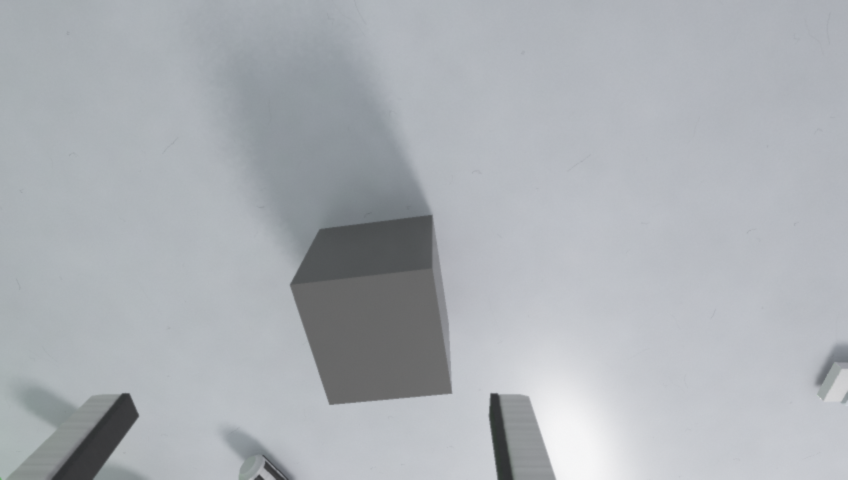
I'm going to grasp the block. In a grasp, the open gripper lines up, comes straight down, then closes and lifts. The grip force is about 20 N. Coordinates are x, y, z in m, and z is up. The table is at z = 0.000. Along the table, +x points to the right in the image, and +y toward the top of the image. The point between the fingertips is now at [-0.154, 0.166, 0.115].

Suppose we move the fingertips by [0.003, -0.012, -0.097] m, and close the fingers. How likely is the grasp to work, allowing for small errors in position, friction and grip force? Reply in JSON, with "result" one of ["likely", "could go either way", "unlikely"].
{"result": "likely"}
